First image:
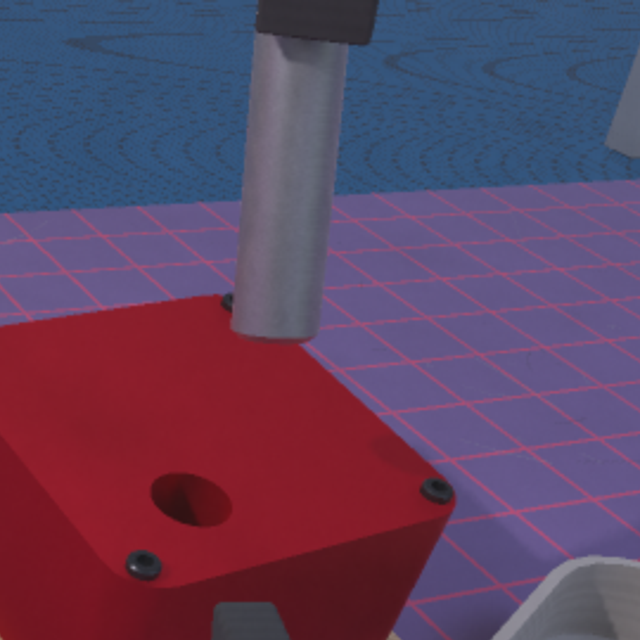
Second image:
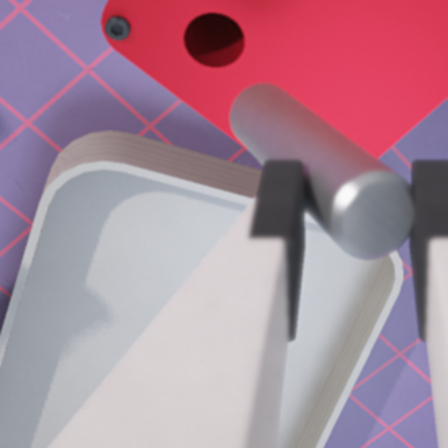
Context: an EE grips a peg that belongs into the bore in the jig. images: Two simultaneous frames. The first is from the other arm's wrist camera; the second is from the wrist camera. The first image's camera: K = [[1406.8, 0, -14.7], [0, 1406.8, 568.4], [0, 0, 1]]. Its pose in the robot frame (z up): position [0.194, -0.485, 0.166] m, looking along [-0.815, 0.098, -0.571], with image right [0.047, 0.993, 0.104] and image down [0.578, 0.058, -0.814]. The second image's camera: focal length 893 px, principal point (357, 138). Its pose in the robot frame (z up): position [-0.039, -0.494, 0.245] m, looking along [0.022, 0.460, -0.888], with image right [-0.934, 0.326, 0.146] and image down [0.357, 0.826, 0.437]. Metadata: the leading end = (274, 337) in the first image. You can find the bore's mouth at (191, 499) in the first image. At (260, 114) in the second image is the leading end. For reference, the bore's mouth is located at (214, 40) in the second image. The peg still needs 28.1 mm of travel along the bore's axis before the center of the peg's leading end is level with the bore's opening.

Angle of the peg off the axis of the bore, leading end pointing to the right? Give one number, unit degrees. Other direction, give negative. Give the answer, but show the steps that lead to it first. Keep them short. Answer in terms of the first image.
Leading end at (274, 337)
30 mm back along its center line: (291, 150)
If it were straight, that would be at (334, 172)
The difference has a component of 48.4 px to the left
At about 6.46 px/mm, that's 48.4 / 6.46 = 7.5 mm
Its rear end leans asin(7.5 / 30) = 14° that way, so its leading end points to the right
So: +14
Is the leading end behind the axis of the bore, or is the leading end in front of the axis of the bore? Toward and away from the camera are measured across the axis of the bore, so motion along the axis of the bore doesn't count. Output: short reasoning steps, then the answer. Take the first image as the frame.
The first image: leading end at (274, 337), bore at (191, 499)
The second image: leading end at (260, 114), bore at (214, 40)
Let g be the gap along the axis, d the offset away from the first image's camera, and s the offset to the right in the first image
s ≈ 4.1 mm
In the first image it looks 29.8 mm out along the axis: 0.81 g + 0.59 d - 0.01 s = 29.8
In the second image it looks 12.7 mm across the axis (right is positive): 0.97 d + 0.23 s = 12.7
Solving: g = 28.0 mm, d = 12.1 mm
So: behind
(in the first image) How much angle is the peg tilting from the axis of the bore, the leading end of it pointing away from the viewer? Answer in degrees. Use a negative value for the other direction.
-19
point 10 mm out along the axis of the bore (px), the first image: (206, 454)
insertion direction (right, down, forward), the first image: [-0.17, 0.73, 0.66]
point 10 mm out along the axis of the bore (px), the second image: (210, 59)
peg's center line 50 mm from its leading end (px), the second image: (343, 187)
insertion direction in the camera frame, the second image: [-0.05, -0.53, 0.85]
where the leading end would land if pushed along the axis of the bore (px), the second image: (265, 55)
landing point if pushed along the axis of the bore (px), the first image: (226, 469)
